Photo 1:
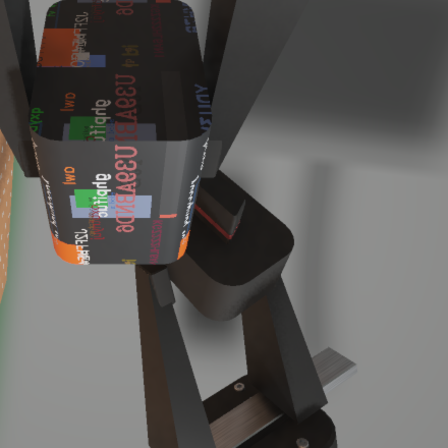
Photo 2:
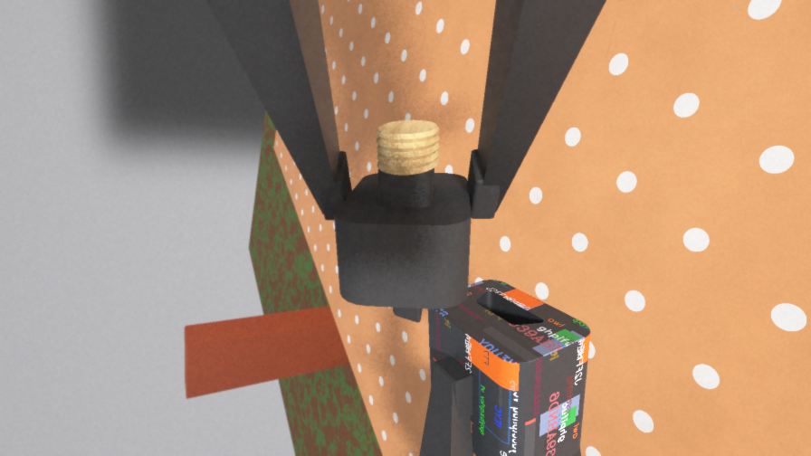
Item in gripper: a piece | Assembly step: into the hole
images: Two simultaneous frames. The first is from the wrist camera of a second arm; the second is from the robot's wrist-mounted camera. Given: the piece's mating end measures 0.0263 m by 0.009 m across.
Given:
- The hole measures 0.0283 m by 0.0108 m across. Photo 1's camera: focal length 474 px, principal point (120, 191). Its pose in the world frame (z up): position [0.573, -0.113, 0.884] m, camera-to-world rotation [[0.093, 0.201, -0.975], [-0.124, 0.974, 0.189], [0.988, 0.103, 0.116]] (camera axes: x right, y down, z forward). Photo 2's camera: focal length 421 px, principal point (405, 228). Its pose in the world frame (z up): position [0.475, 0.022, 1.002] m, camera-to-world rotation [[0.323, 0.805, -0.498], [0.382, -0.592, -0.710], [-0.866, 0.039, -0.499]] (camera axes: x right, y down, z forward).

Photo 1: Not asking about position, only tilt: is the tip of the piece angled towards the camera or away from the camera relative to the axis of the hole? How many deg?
4 deg away
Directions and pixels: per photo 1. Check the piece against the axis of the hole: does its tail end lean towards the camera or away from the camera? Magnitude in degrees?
4 deg towards
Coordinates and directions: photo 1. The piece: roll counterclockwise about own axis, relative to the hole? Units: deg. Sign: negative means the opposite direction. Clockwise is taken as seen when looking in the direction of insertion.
-35
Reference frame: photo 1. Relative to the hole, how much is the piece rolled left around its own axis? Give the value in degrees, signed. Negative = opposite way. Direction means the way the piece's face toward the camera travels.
-35
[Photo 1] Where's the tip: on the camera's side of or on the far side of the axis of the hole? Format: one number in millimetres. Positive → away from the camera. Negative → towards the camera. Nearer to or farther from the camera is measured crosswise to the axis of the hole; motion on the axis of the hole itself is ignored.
12
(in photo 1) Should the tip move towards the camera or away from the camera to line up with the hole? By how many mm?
12 mm towards
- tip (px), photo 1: (216, 186)
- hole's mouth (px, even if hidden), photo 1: (110, 183)
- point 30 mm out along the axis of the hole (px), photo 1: (111, 238)
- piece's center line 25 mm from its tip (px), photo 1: (205, 233)
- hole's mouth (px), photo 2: (504, 308)
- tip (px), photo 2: (410, 300)
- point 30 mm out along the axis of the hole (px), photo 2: (506, 228)
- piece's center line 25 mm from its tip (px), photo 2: (409, 229)
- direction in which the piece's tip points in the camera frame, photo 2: [0.01, 0.94, 0.35]
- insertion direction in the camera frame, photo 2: [0.05, 0.95, 0.30]
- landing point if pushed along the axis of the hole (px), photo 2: (411, 327)
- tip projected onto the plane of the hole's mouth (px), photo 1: (221, 165)
